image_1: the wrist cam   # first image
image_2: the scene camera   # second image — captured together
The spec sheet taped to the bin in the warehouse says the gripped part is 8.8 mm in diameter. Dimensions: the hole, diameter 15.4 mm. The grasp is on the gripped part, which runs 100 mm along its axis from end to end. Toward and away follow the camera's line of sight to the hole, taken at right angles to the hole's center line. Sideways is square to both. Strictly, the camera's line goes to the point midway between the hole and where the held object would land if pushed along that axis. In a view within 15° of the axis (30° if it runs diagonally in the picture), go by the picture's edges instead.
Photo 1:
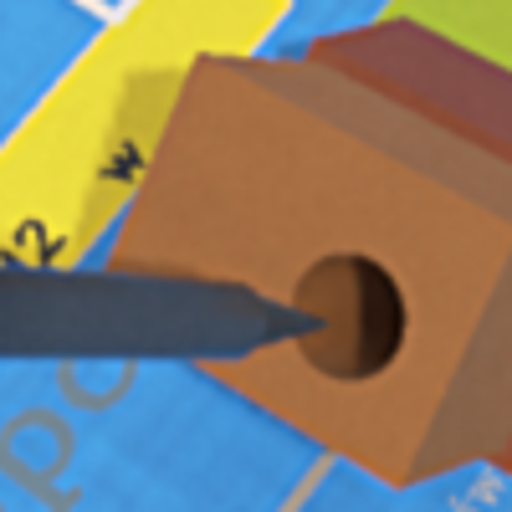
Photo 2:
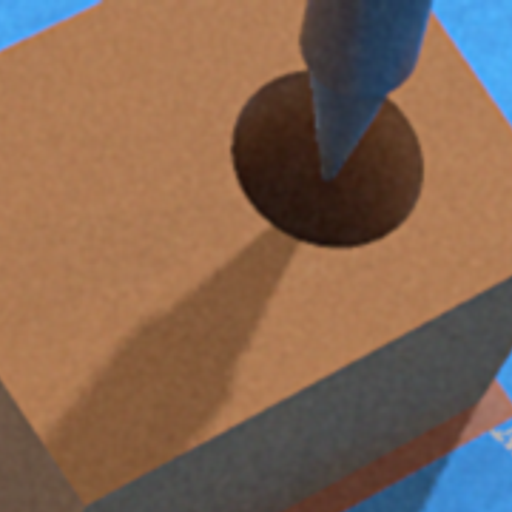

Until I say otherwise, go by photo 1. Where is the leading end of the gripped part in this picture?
(325, 324)
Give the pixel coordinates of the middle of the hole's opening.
(347, 317)
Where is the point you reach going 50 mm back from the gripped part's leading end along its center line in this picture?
(63, 314)
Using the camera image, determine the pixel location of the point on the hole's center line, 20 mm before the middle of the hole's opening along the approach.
(265, 331)
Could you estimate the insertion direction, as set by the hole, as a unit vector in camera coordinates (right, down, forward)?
[0.39, 0.00, 0.92]
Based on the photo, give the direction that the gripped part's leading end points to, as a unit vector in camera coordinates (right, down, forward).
[0.44, 0.10, 0.89]
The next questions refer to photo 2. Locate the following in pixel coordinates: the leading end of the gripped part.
(328, 176)
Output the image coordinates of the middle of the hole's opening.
(328, 158)
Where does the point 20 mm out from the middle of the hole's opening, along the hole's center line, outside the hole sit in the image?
(388, 34)
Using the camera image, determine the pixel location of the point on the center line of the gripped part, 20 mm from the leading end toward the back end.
(358, 48)
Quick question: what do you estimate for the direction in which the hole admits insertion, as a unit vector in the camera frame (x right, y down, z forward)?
[-0.27, 0.30, 0.91]
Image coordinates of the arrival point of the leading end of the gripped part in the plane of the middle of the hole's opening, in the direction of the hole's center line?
(323, 184)
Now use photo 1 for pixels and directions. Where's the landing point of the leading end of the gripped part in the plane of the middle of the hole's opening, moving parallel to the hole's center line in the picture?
(331, 323)
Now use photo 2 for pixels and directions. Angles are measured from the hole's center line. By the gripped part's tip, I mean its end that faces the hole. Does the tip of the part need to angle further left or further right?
Further left
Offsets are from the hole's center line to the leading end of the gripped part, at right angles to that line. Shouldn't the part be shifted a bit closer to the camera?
No
